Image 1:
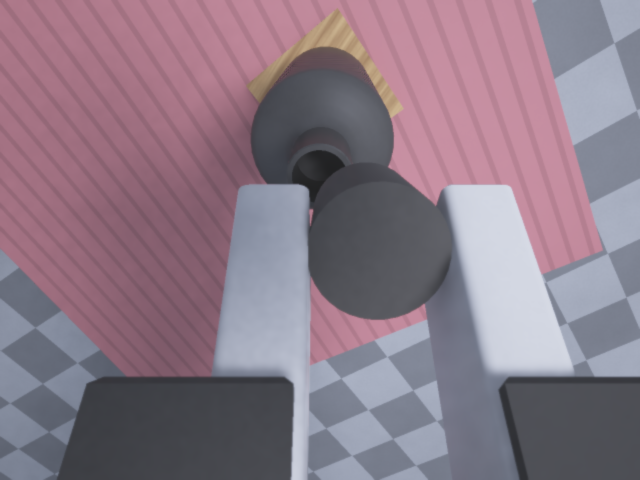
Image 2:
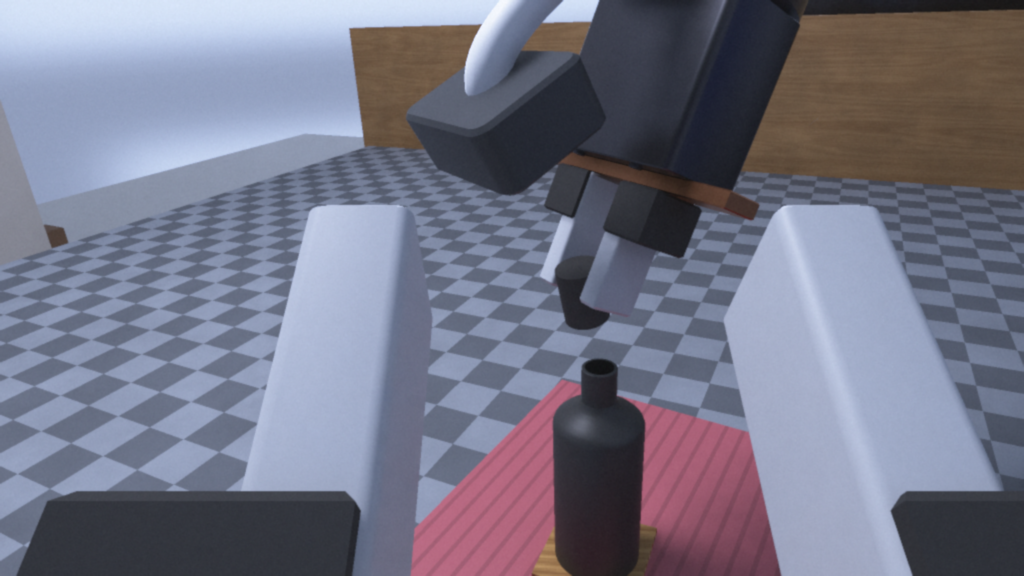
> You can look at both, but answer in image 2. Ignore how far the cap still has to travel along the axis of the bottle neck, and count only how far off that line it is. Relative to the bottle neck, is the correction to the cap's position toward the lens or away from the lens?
Toward the lens
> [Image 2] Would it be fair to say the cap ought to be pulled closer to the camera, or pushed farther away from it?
pulled
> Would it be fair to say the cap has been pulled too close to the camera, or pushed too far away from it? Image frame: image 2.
pushed
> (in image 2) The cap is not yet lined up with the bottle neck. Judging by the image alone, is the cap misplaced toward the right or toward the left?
Toward the left
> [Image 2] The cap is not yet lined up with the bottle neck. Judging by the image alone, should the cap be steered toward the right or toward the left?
Toward the right
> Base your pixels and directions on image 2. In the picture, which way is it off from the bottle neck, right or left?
left
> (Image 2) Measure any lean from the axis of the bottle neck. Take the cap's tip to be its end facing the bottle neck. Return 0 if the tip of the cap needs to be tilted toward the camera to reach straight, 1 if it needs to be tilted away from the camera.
0
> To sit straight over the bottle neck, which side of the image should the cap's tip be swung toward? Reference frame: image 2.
Left
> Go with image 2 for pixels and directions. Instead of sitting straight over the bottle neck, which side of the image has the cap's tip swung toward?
Right
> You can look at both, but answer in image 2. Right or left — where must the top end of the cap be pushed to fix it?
It must be pushed to the right.
